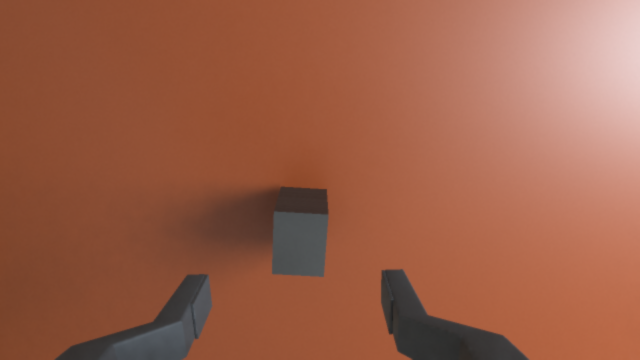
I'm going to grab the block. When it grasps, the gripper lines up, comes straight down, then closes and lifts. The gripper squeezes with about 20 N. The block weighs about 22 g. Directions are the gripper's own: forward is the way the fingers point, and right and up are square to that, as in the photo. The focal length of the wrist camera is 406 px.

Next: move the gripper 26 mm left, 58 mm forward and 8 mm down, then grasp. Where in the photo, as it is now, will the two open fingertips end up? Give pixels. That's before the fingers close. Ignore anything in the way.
(190, 242) and (312, 239)

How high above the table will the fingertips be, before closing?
8 mm

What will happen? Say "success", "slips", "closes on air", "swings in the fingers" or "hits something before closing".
hits something before closing

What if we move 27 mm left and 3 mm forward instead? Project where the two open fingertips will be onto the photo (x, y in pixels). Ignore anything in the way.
(140, 287) and (307, 283)

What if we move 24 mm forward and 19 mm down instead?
(228, 297) and (372, 294)
